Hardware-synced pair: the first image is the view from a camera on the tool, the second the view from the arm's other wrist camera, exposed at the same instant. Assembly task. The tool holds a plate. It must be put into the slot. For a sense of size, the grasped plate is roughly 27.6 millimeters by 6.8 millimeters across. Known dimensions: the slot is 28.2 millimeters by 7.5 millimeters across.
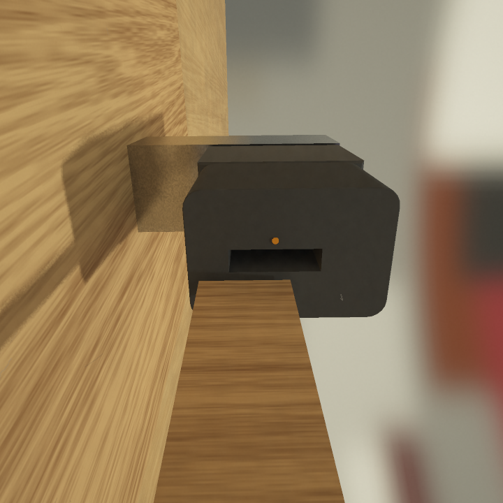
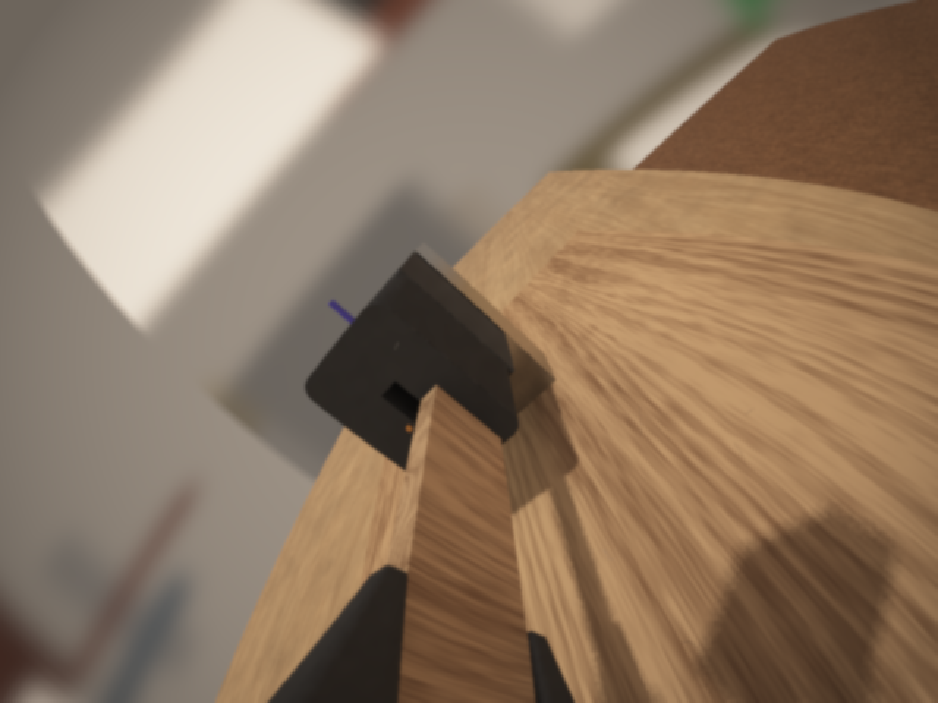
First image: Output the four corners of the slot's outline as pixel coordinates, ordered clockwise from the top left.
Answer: [228, 249], [322, 248], [321, 271], [228, 272]
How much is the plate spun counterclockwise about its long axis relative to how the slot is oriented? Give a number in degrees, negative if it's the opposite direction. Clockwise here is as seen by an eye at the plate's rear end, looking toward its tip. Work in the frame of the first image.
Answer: -1
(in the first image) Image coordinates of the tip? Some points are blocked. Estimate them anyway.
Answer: [244, 289]
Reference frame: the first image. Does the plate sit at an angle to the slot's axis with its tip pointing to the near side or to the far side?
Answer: near side
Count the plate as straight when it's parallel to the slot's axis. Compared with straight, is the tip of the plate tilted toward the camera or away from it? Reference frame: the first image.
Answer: The tip is tilted 2° toward the camera.
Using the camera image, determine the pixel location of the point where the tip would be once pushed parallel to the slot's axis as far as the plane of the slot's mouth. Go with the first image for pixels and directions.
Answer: [244, 286]
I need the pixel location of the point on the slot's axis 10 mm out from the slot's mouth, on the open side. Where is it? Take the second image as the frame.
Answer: [418, 433]
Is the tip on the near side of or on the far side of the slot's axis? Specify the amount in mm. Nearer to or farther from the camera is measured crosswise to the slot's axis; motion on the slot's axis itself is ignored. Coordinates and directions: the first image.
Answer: 8 mm to the far side
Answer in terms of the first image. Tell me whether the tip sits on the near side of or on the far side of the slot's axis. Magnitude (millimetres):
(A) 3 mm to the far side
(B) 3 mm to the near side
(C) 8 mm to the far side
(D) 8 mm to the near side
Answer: C
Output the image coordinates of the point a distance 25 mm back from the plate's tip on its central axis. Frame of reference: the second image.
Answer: [461, 467]
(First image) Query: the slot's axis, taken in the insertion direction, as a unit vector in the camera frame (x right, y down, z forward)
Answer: [0.00, -0.38, 0.92]
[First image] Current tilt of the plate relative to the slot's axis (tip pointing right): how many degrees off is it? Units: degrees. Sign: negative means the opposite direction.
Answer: -1
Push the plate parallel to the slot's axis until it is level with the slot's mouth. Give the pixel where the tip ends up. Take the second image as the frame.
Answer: [462, 416]
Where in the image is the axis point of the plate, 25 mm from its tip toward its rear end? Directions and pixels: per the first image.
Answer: [245, 340]
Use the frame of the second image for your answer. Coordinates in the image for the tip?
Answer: [462, 419]
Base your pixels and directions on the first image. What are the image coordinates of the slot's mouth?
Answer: [275, 260]
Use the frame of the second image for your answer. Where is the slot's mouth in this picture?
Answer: [422, 415]
